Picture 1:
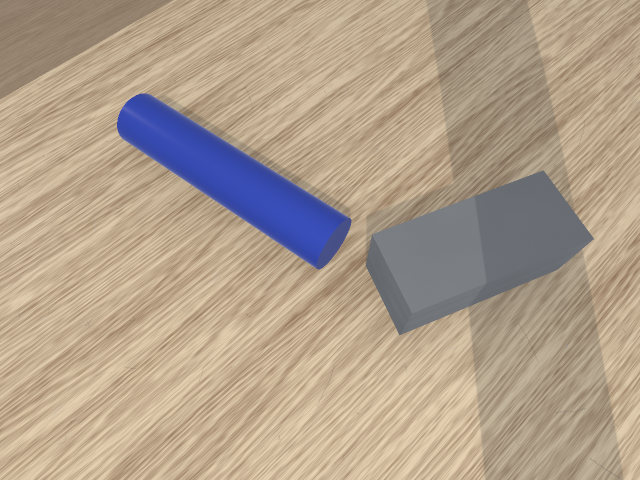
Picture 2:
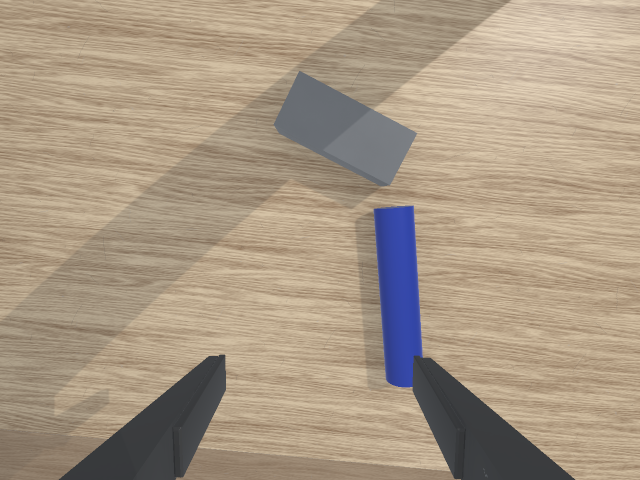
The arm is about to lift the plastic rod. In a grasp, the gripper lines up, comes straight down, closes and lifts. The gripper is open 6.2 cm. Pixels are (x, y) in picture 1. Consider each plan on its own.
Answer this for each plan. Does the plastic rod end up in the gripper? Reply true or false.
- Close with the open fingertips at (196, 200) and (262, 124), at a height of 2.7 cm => false
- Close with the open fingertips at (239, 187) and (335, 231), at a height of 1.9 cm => false
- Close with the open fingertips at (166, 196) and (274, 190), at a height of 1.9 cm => false
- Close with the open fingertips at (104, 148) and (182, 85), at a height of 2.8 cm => false
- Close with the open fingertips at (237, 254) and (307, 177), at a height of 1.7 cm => true
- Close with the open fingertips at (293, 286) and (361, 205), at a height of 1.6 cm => true
